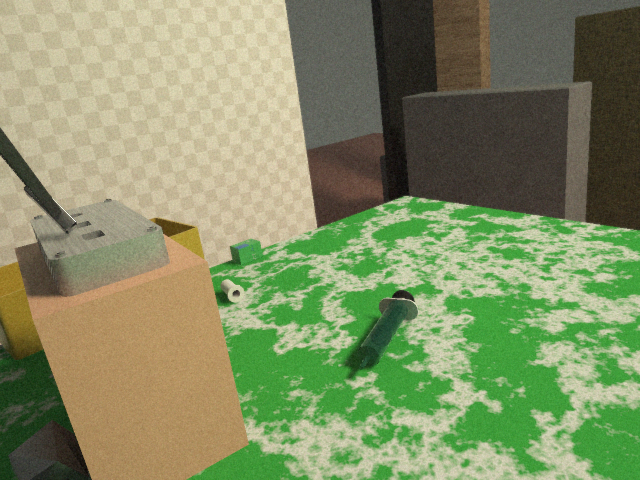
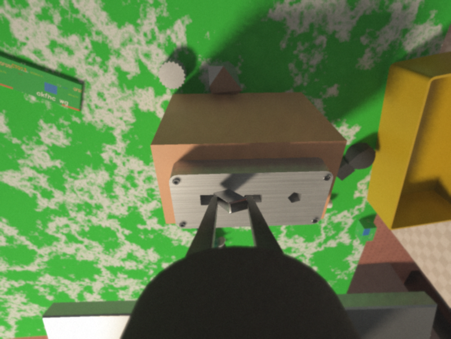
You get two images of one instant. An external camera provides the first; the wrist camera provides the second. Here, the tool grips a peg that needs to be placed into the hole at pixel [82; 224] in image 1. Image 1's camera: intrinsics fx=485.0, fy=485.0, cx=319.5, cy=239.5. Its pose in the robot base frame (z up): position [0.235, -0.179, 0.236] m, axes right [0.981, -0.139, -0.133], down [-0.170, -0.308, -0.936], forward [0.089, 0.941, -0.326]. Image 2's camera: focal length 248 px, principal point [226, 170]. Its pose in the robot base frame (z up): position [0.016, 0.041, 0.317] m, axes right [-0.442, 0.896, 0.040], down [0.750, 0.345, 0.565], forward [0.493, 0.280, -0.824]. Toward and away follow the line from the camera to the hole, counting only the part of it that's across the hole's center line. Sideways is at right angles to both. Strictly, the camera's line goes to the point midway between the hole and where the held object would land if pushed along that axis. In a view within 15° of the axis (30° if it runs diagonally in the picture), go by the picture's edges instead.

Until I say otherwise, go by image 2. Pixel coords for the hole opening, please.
[252, 198]

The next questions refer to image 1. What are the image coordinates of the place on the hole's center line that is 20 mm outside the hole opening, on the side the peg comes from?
[73, 192]

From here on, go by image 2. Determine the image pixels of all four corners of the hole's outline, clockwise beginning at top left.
[244, 195], [262, 194], [261, 202], [243, 202]

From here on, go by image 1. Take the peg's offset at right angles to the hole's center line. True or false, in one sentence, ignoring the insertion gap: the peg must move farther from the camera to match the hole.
True, it must move farther from the camera.

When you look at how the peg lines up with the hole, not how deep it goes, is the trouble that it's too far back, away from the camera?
No

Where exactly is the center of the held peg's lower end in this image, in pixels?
[72, 228]

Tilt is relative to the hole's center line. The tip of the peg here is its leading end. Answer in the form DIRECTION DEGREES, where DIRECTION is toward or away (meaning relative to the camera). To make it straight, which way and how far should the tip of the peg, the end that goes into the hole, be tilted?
away 19.5

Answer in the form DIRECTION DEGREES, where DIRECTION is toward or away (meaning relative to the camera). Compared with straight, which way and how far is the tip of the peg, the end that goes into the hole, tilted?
toward 19.5

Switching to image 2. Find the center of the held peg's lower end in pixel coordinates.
[221, 195]

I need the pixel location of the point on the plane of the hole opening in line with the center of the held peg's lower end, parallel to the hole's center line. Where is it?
[221, 191]

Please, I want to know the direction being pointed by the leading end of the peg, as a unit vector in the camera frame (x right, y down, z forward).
[-0.37, -0.13, 0.92]

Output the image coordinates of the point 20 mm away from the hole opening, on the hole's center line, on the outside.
[256, 216]

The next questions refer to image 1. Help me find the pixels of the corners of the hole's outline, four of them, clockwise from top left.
[73, 224], [87, 220], [92, 224], [77, 228]

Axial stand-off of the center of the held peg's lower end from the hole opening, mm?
4.4 mm

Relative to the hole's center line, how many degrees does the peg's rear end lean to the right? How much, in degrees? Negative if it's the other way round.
-26.2

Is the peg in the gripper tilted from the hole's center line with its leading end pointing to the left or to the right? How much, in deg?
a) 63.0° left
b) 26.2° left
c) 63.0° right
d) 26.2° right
d

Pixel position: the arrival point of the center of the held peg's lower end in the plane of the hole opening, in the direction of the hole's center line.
[74, 236]
